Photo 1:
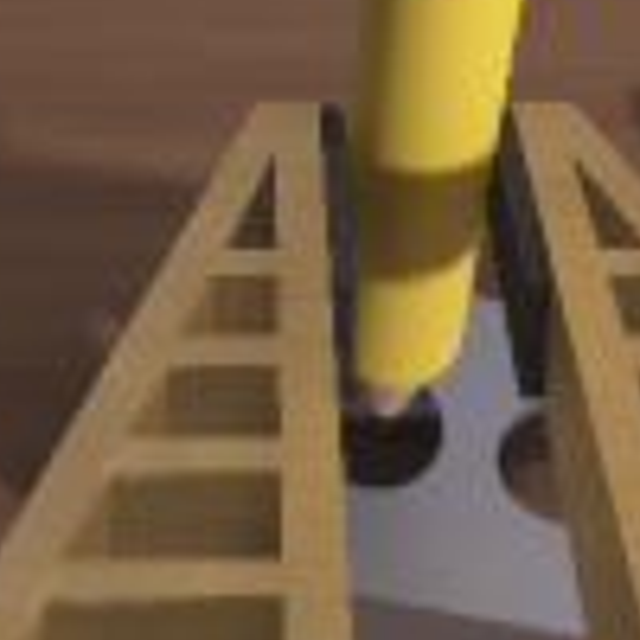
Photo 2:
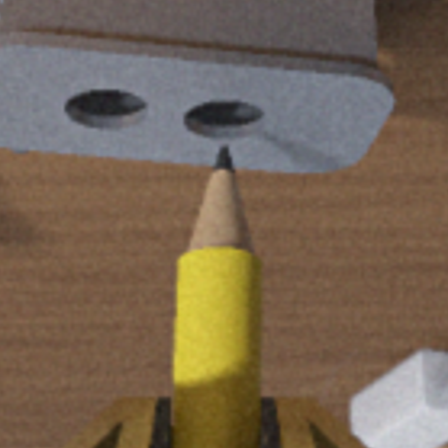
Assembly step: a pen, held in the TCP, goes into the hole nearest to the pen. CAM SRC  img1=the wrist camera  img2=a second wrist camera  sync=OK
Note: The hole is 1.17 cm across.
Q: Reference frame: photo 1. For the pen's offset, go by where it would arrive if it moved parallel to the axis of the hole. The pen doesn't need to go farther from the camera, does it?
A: Yes, it does.
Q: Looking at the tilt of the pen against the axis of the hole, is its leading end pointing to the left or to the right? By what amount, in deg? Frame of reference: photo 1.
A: 2° left
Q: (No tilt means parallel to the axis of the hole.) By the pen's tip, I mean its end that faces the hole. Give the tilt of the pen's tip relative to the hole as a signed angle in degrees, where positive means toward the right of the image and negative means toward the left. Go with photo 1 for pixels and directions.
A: -2°
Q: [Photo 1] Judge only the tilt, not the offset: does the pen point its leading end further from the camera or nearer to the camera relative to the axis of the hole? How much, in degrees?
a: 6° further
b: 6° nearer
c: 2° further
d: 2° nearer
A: d
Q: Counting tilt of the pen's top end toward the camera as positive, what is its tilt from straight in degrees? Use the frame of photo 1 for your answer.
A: -2°
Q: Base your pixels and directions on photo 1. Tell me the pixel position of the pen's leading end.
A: [382, 422]
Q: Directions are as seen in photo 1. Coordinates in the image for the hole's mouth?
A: [377, 427]
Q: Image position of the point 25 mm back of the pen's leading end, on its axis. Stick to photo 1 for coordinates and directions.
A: [402, 273]
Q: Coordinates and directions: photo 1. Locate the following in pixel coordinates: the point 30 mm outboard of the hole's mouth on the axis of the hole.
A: [391, 259]
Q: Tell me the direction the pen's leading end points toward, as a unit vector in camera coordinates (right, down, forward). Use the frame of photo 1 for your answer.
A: [-0.03, 0.66, 0.75]
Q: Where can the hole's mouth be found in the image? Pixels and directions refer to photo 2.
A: [225, 120]
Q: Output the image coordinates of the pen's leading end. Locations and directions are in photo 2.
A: [224, 147]
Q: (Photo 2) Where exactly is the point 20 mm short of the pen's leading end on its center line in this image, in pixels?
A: [220, 287]
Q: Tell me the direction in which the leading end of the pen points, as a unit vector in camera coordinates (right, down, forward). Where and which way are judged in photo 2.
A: [0.03, -0.84, 0.54]
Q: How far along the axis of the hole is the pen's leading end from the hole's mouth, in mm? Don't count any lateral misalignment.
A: 5 mm
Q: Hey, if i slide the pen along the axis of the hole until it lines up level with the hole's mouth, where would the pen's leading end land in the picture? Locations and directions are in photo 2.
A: [224, 113]
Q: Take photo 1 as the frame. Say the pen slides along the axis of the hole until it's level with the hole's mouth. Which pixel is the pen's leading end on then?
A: [380, 448]
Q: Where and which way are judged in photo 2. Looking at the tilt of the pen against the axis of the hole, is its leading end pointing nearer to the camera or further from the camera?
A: Nearer
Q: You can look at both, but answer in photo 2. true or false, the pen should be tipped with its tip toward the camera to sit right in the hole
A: false
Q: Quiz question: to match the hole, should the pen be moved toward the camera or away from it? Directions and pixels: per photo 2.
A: Away from it
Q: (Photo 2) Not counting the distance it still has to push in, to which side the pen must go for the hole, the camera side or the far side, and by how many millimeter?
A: To the far side, 2 mm.
